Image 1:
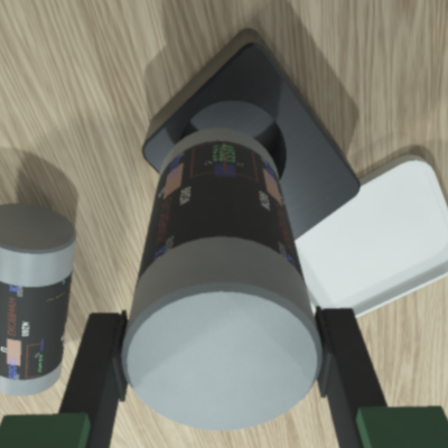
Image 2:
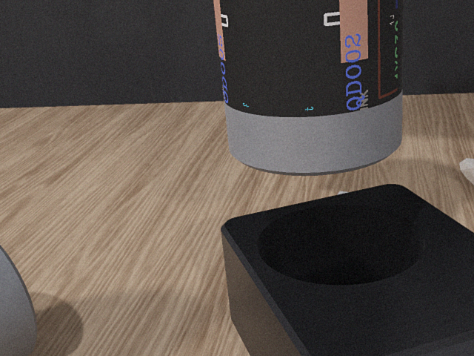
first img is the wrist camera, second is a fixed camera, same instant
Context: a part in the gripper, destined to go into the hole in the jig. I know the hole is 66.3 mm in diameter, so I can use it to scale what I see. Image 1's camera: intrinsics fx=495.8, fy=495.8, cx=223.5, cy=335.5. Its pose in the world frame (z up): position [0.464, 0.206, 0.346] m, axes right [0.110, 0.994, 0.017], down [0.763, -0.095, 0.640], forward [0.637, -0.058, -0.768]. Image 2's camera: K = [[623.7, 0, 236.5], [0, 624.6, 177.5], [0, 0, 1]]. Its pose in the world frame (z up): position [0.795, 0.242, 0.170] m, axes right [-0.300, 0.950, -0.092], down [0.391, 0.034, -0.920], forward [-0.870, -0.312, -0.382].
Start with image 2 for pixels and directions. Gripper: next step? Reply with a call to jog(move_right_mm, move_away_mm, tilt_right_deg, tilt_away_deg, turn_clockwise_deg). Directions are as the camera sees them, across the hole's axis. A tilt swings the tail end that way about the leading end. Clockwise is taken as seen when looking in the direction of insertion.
jog(8.3, -1.5, 0, 0, 0)
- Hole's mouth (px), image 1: [231, 159]
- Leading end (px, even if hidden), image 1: [218, 188]
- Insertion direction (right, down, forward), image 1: [-0.02, -0.64, 0.77]
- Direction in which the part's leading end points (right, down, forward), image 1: [-0.02, -0.64, 0.77]
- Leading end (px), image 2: [313, 144]
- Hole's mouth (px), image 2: [339, 240]
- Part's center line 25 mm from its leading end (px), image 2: [310, 80]
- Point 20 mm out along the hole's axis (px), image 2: [337, 194]
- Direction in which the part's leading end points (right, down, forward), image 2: [0.09, 0.92, 0.38]
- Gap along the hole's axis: 40.5 mm
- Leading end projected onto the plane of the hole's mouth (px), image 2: [318, 238]
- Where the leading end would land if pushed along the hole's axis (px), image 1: [218, 161]
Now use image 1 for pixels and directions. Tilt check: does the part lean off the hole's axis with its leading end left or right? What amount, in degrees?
0°
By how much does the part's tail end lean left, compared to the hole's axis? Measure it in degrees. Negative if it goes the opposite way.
0
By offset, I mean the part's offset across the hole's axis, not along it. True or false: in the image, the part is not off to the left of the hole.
False
